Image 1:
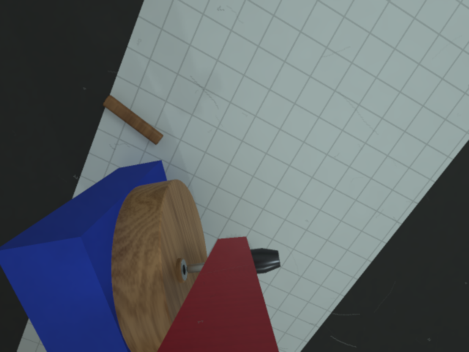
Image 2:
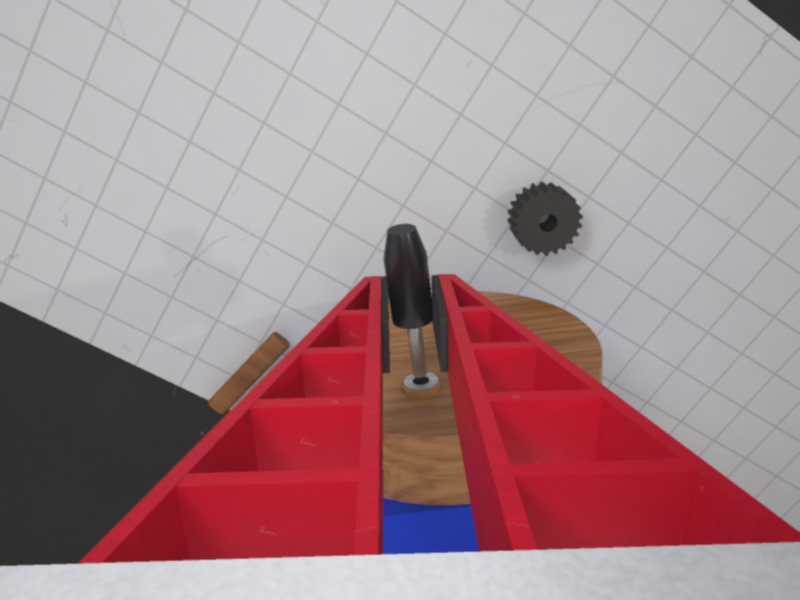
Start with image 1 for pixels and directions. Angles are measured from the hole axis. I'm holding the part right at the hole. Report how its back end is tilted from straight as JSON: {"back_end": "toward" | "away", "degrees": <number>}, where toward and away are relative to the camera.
{"back_end": "toward", "degrees": 4.7}
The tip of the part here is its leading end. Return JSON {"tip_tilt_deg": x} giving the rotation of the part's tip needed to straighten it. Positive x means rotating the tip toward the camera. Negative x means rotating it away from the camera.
{"tip_tilt_deg": 4.7}
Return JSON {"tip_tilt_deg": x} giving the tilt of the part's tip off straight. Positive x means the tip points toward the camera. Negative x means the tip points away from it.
{"tip_tilt_deg": -4.7}
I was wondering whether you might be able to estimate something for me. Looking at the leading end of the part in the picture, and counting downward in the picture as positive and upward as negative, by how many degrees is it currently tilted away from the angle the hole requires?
-2.3°
